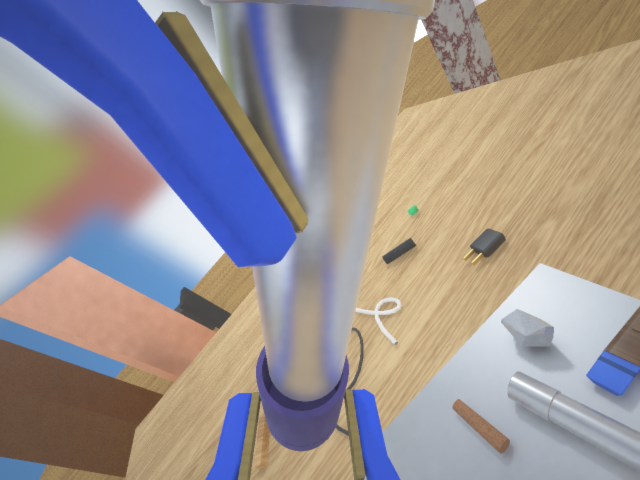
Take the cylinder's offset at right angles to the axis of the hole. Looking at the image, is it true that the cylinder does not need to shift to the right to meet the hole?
Yes
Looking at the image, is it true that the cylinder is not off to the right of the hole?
No
